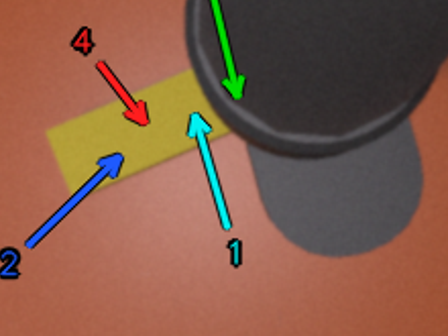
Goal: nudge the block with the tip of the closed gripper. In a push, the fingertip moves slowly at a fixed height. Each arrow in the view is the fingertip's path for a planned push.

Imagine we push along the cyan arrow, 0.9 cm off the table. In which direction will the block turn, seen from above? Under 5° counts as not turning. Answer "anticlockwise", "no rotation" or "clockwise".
anticlockwise
